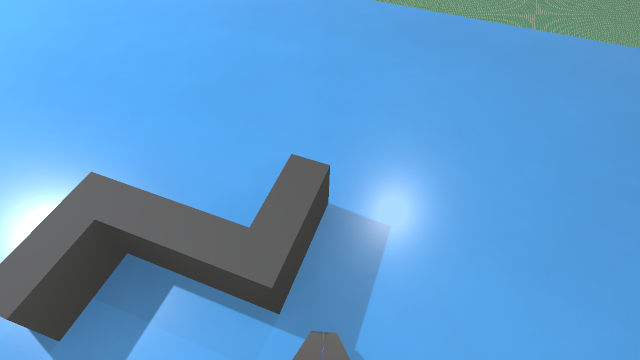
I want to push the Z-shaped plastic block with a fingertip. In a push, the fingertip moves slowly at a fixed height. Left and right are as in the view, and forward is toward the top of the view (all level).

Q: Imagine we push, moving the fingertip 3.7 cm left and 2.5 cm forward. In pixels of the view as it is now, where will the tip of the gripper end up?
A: (237, 277)

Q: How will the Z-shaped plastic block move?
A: It slides along with almost no turn.

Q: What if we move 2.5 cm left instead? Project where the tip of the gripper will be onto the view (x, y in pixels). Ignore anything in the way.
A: (258, 339)

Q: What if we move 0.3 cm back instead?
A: (323, 347)

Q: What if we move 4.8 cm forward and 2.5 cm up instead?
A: (323, 200)
